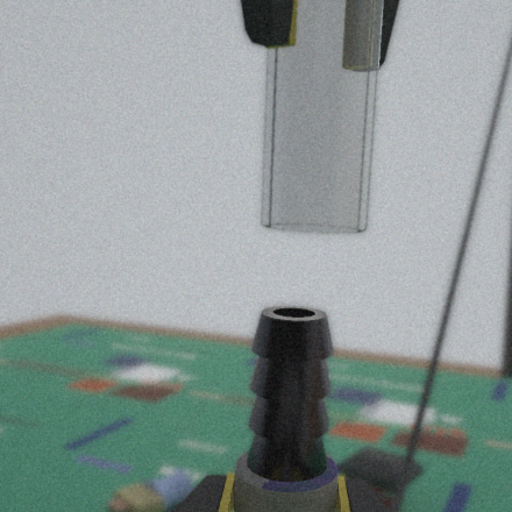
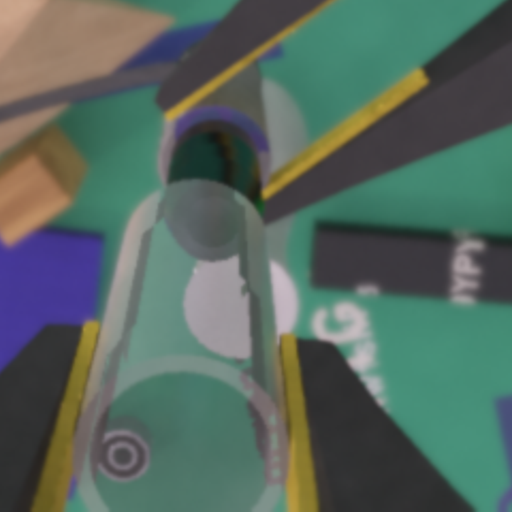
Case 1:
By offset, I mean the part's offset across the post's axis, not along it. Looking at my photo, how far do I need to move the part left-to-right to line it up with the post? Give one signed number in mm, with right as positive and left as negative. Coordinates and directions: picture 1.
-2.0 mm
